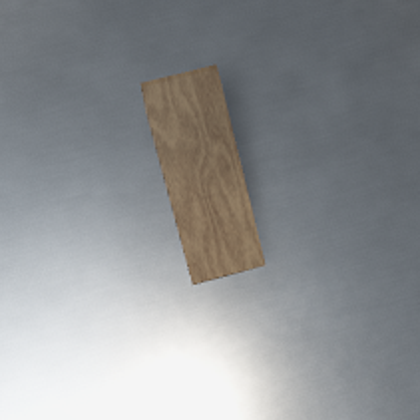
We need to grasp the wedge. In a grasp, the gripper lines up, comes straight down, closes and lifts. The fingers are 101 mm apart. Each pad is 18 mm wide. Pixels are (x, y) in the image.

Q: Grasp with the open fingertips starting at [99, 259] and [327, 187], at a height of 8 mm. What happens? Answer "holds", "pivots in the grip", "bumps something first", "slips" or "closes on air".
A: holds
